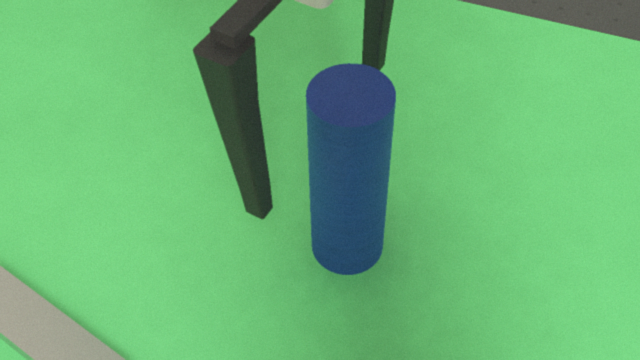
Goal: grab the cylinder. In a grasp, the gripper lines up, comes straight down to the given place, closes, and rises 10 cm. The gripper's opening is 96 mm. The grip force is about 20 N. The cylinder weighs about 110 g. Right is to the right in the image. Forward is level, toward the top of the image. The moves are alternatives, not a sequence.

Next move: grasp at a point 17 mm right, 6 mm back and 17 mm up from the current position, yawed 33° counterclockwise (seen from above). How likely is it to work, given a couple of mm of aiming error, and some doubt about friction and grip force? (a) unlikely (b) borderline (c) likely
c

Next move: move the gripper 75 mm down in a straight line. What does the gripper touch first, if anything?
The cylinder

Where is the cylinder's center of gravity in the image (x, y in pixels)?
(348, 178)

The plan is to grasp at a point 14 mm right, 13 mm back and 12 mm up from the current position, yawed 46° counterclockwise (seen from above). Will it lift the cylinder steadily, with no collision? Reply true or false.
true

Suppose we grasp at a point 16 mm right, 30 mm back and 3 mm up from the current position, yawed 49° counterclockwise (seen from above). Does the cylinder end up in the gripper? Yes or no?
Yes

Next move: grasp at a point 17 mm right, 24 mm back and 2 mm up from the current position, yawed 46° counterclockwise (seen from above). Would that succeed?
Yes.

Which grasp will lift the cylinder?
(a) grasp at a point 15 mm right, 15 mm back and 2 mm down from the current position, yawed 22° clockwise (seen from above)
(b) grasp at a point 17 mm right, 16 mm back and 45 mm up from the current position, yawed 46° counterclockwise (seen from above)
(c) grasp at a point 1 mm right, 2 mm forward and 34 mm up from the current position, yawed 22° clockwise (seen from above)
(a)

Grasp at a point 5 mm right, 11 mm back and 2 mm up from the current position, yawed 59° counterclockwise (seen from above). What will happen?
It's held firmly, and lifts cleanly.
